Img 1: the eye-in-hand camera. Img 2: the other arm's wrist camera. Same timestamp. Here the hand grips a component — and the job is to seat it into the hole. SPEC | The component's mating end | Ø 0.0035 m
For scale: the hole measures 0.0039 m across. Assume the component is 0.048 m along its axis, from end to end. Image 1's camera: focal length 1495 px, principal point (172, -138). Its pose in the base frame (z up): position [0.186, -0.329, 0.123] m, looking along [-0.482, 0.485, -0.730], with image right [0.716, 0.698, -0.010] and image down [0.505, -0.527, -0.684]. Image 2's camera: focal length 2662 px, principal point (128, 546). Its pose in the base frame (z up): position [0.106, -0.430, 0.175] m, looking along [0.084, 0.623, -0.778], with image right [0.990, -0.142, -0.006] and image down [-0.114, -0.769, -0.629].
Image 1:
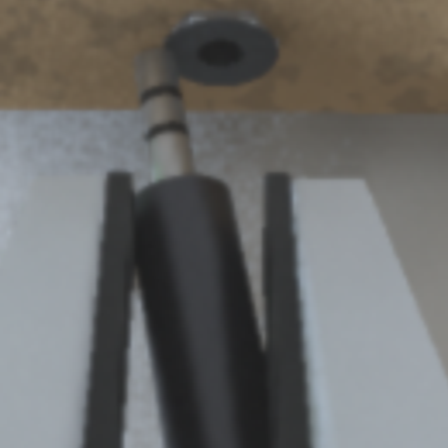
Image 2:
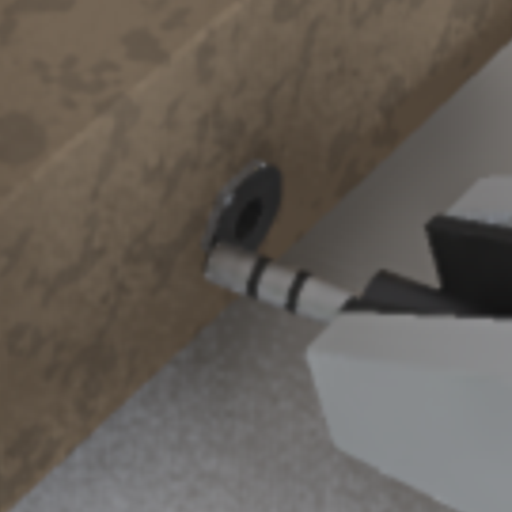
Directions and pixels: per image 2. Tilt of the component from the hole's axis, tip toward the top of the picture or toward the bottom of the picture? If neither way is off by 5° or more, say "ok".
Down

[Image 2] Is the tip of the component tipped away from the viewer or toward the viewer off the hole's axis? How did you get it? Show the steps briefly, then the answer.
If it were straight, the component would be seen about 65° from end-on
It's seen about 71° from end-on
Its tail end leans 71 - 65 = 6° away from the viewer, so its tip points toward the viewer
Answer: Toward

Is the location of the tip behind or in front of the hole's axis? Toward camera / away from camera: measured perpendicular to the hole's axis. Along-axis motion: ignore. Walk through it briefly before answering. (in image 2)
Image 2: tip at (209, 258), hole at (248, 218)
Image 1: tip at (152, 55), hole at (220, 53)
Let g be the gap along the axis, d the offset away from image 2's camera, and s the offset downward in image 2
s ≈ 4.3 mm
In image 2 it looks -1.2 mm out along the axis: 0.91 g + 0.42 d = -1.2
In image 1 it looks -5.6 mm across the axis (right is positive): 0.62 d - 0.78 s = -5.6
Solving: g = 0.4 mm, d = -3.6 mm
Answer: In front

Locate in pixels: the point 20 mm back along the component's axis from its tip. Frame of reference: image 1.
(192, 274)

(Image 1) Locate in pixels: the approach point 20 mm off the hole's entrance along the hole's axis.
(222, 275)

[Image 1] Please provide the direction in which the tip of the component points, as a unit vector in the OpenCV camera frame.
[-0.15, -0.72, 0.68]

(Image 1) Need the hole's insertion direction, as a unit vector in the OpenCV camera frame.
[0.02, -0.73, 0.68]

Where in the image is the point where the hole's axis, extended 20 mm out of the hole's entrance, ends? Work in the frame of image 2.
(450, 328)

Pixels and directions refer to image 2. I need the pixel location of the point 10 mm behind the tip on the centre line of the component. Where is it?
(321, 300)

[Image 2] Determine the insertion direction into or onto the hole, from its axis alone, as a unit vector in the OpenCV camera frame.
[-0.78, -0.48, 0.40]

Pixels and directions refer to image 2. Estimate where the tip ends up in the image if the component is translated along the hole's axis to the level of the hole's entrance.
(206, 256)

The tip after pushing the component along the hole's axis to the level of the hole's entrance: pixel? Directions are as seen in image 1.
(153, 52)

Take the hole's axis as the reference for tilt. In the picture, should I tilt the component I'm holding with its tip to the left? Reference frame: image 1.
No

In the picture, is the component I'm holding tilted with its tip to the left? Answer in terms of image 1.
Yes
